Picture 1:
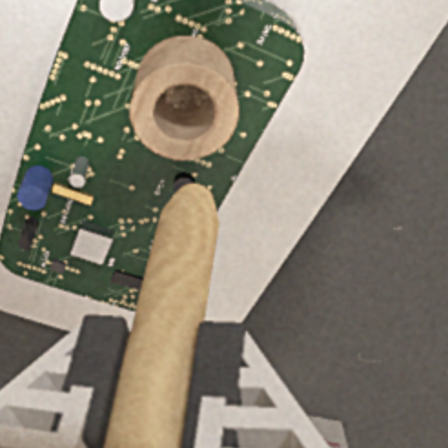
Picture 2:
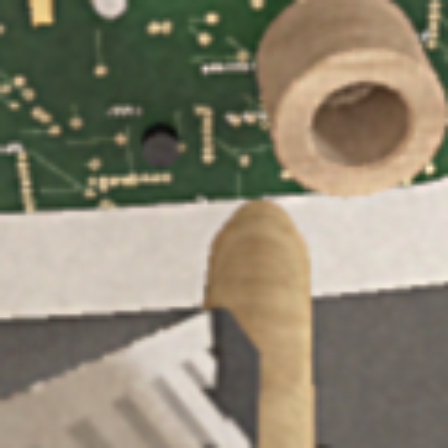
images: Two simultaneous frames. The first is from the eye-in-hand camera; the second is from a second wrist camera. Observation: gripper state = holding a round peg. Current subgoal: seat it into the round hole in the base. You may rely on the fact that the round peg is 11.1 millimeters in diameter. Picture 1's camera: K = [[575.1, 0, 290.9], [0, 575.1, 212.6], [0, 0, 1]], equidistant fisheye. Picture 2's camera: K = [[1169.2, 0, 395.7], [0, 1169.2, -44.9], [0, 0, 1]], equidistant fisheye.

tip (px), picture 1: [194, 197]
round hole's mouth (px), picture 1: [184, 114]
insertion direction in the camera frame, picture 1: [-0.15, -0.60, 0.79]
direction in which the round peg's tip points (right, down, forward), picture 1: [0.02, -0.67, 0.74]
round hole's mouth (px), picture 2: [361, 128]
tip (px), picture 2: [261, 225]
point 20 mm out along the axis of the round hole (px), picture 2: [399, 234]
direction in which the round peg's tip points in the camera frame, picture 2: [-0.07, -0.33, 0.94]
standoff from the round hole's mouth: 7 mm
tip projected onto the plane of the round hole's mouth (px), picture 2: [254, 190]
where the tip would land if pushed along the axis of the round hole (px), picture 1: [194, 179]
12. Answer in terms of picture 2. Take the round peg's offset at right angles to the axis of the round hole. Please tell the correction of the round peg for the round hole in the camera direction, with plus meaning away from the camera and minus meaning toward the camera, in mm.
-5 mm
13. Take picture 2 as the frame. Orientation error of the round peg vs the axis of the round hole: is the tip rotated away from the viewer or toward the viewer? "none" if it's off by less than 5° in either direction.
away
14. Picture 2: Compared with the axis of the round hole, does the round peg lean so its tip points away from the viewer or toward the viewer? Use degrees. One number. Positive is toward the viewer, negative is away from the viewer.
-8
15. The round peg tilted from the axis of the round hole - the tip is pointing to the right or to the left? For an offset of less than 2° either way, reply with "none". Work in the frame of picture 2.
right
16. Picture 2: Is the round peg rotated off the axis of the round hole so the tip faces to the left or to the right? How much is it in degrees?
7° right
